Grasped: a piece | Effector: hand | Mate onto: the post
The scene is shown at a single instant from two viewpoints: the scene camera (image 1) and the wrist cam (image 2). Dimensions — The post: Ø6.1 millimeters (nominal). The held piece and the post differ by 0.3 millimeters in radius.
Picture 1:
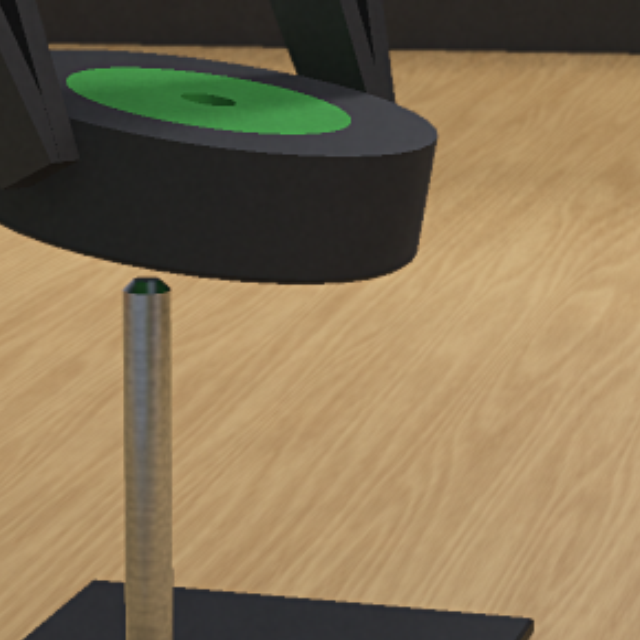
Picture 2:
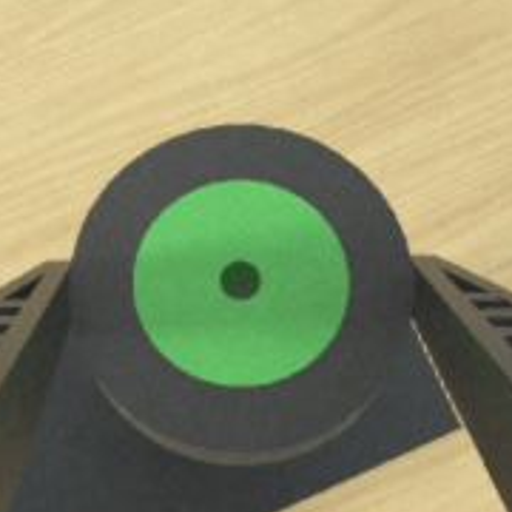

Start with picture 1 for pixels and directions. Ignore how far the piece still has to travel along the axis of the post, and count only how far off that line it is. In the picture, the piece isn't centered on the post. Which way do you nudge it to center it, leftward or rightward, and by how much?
Leftward, 5 mm

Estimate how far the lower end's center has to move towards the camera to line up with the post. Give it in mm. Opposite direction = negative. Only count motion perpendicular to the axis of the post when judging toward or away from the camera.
-3

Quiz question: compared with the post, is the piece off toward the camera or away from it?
Toward it

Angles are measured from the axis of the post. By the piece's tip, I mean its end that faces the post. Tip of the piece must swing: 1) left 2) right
2

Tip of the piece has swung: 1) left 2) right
1

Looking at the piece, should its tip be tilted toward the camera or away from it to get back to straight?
toward
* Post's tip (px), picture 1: (146, 279)
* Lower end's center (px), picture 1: (190, 222)
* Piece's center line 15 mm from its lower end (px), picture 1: (208, 102)
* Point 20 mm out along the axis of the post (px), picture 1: (145, 119)
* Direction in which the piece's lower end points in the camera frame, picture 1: [-0.12, 0.94, 0.33]
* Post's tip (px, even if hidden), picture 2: (242, 345)
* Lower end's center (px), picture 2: (238, 306)
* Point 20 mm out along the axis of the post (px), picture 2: (252, 333)
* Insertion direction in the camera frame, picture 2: [-0.02, 0.15, 0.99]
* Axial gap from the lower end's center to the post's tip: 8 mm
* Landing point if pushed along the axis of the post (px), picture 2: (235, 312)
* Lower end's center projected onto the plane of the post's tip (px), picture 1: (190, 283)

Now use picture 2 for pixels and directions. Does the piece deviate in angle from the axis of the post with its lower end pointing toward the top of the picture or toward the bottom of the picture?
Down

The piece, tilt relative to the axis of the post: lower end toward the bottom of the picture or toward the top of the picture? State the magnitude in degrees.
Down, 9 degrees
